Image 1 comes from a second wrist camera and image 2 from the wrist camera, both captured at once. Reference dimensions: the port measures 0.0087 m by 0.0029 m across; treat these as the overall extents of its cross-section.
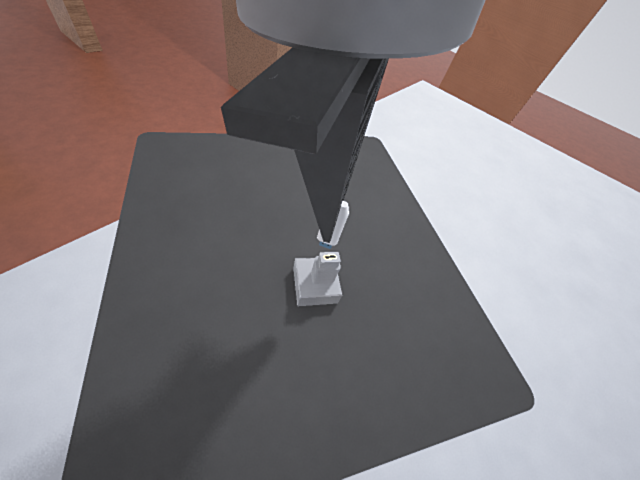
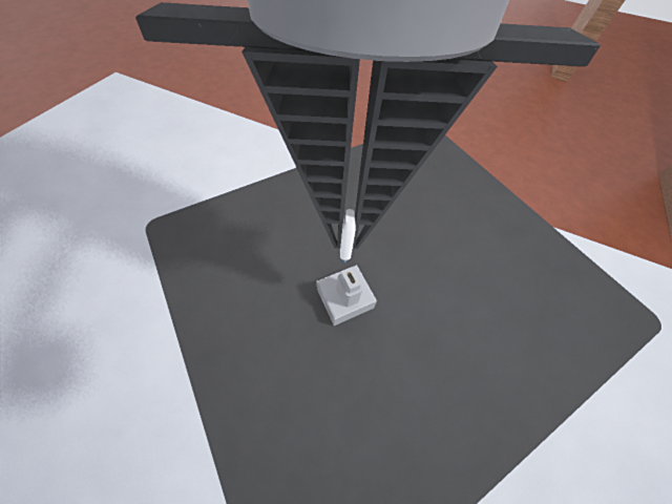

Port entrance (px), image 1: (330, 257)
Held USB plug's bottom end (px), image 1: (325, 246)
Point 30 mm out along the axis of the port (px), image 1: (340, 231)
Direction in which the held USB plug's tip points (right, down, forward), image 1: [-0.18, 0.59, 0.79]
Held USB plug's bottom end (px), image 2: (344, 256)
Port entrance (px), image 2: (351, 277)
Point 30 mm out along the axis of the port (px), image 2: (355, 254)
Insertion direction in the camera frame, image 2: [-0.04, 0.52, 0.85]
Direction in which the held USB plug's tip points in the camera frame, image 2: [-0.04, 0.52, 0.85]
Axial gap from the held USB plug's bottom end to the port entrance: 18 mm
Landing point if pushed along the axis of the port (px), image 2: (342, 269)
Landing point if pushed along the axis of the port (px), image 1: (320, 260)
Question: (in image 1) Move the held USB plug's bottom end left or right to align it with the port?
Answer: Right
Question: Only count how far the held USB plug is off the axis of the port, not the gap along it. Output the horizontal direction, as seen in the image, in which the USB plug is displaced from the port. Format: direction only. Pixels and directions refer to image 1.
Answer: left
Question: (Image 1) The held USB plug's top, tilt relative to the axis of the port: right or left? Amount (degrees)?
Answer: Can't tell exactly from this view: somewhere between 8° left and 27° right. A closer look or another angle would help.
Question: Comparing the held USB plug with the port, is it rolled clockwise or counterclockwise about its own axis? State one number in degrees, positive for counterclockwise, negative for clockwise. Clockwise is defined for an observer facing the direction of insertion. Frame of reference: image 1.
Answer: -26
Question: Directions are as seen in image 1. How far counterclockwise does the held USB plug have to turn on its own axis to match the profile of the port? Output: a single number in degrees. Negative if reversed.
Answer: 26
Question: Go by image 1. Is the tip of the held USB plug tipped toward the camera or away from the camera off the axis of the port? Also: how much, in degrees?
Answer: Can't tell exactly from this view: somewhere between 22° toward and 13° away. A closer look or another angle would help.
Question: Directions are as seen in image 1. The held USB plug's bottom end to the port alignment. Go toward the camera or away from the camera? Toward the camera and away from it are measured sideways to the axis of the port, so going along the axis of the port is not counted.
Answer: Away
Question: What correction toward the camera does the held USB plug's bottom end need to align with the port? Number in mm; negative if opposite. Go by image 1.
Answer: -6
